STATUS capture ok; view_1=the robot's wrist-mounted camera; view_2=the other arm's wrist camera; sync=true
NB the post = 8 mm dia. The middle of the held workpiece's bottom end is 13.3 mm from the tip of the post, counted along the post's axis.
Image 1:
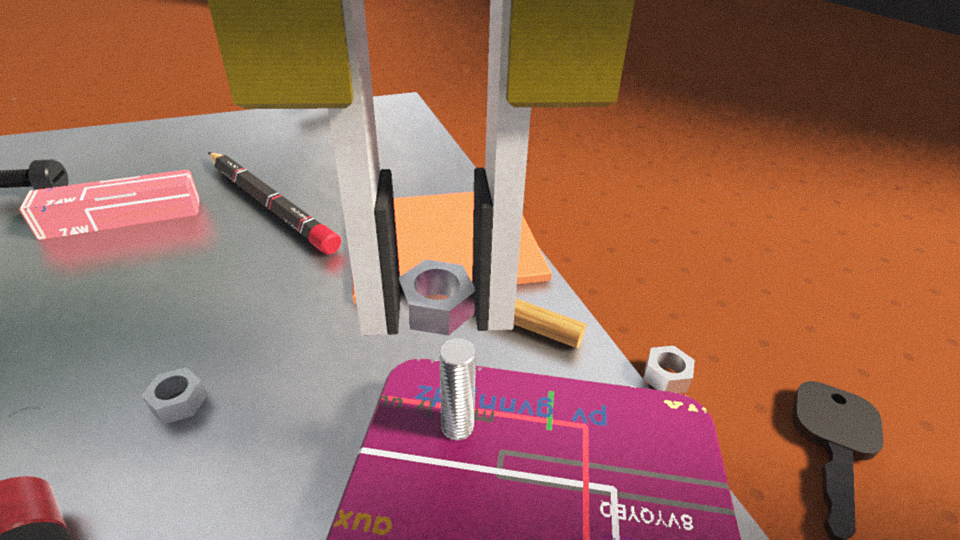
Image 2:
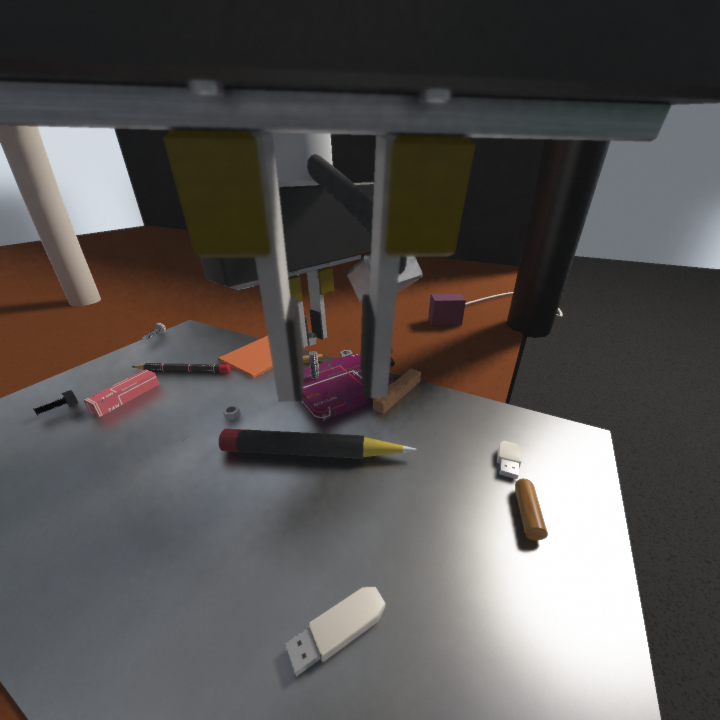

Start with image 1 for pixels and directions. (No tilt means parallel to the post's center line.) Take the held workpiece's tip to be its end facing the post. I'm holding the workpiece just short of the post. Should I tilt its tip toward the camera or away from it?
Toward the camera.
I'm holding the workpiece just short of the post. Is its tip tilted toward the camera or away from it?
Away from the camera.
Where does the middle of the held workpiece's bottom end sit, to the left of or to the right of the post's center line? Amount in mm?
4 mm left
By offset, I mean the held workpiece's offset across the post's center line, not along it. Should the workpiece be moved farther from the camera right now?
Yes
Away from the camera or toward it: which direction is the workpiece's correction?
Away from the camera.
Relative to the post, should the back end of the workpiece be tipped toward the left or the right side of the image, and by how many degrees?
Toward the left side, 3 degrees
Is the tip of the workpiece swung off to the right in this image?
No.
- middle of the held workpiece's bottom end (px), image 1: (436, 309)
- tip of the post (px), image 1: (457, 350)
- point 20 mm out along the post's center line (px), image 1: (457, 277)
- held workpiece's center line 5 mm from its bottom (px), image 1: (436, 290)
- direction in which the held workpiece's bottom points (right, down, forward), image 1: [-0.07, 0.75, 0.66]
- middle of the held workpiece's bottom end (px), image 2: (309, 342)
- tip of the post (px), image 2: (313, 352)
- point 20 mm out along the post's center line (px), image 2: (311, 333)
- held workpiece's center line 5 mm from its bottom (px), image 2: (309, 337)
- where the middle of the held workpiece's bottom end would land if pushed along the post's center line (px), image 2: (310, 354)
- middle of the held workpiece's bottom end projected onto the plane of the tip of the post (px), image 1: (437, 356)
